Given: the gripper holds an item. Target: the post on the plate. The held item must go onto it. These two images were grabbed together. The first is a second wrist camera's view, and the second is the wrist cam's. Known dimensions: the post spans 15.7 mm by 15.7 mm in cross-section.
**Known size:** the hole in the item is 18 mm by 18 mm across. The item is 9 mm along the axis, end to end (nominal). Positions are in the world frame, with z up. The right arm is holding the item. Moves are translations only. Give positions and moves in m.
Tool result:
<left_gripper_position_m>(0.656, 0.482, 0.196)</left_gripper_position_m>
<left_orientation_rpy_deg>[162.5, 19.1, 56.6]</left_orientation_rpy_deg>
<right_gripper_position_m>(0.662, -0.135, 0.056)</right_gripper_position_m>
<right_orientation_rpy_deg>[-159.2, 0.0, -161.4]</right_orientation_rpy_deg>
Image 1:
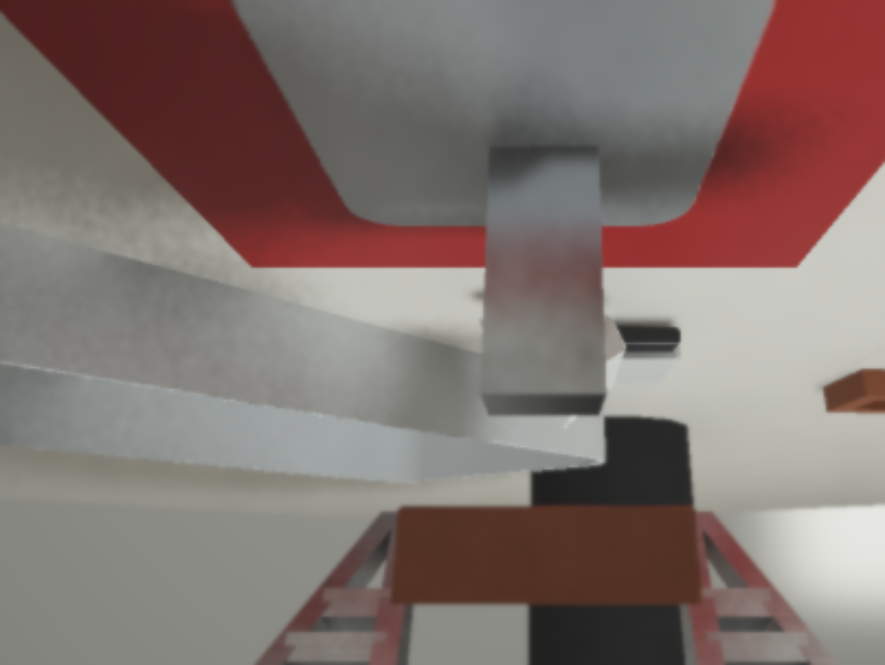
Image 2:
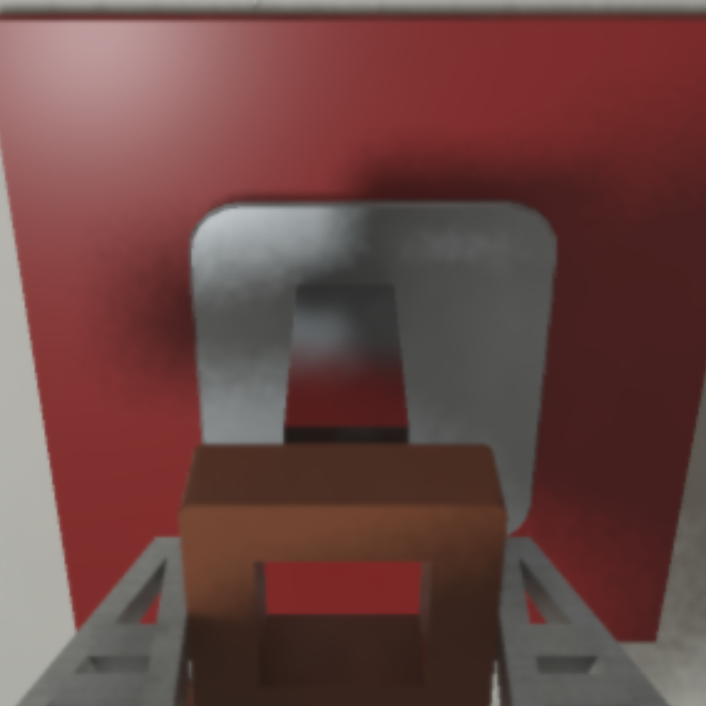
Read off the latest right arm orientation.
[-159.2, 0.0, -161.4]
